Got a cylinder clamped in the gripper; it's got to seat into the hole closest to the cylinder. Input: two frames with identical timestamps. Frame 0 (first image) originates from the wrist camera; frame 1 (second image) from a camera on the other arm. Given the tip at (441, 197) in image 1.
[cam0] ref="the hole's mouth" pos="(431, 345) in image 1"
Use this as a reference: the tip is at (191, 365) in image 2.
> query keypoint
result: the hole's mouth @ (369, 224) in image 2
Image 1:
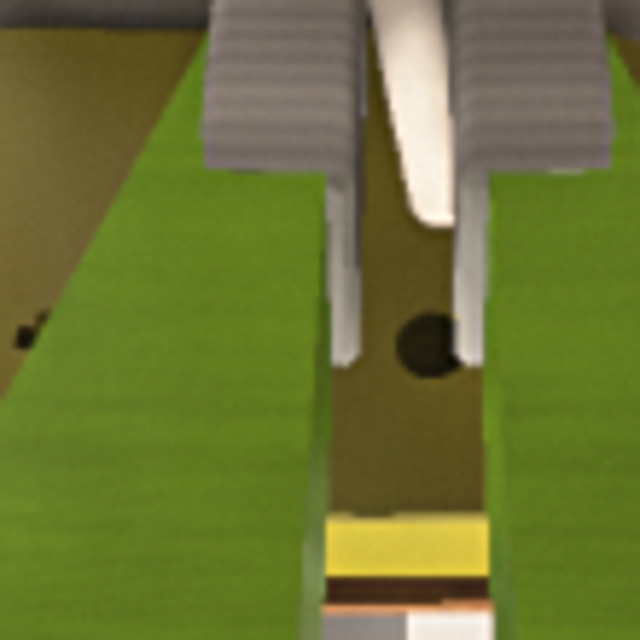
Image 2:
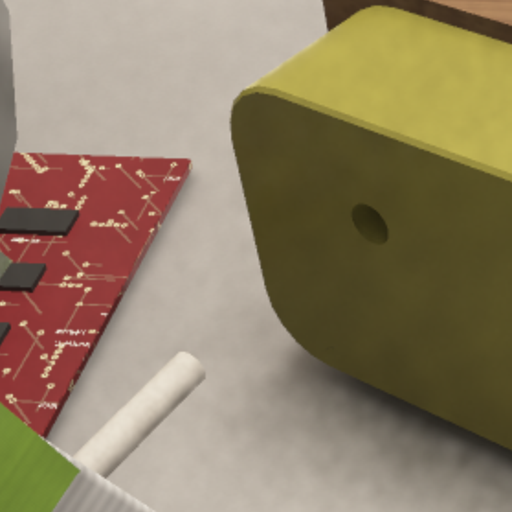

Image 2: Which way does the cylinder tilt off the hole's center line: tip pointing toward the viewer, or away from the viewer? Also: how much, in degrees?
1° away
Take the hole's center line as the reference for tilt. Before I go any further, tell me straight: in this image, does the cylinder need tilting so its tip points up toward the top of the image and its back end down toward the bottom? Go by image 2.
No
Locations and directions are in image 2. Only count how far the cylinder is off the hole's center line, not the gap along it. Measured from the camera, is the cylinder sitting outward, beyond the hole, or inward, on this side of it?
Outward
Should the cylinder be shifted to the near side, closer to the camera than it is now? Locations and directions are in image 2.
Yes
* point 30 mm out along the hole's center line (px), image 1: (427, 207)
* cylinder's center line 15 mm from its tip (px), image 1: (421, 87)
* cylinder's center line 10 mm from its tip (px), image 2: (132, 424)
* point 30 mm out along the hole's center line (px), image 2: (198, 363)
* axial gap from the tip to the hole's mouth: 30.4 mm
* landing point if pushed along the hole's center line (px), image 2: (364, 225)
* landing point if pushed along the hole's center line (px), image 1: (443, 338)
